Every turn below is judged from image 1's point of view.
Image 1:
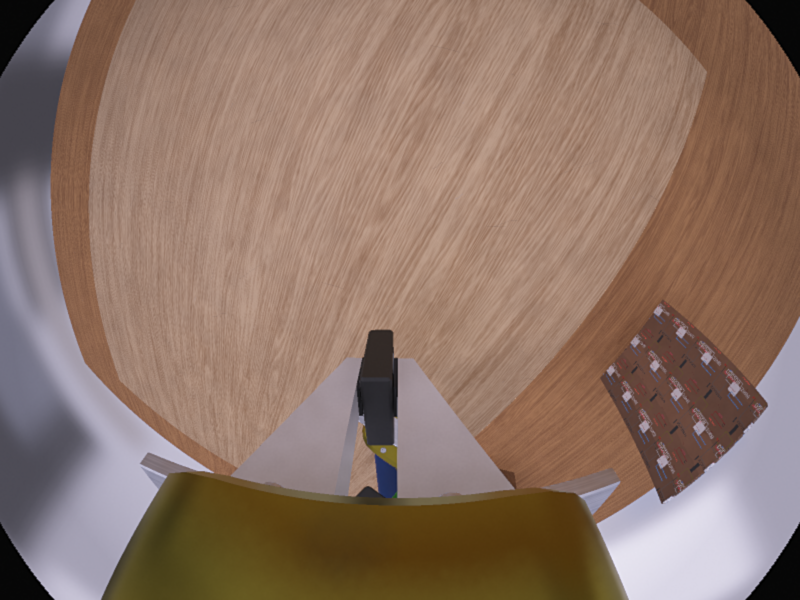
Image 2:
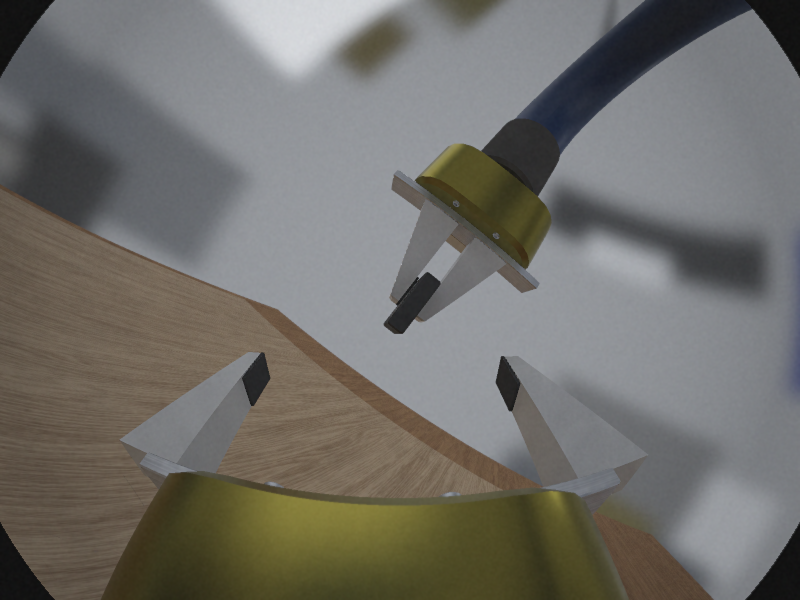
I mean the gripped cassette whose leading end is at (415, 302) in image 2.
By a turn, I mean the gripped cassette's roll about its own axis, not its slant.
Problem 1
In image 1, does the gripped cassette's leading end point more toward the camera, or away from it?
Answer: away
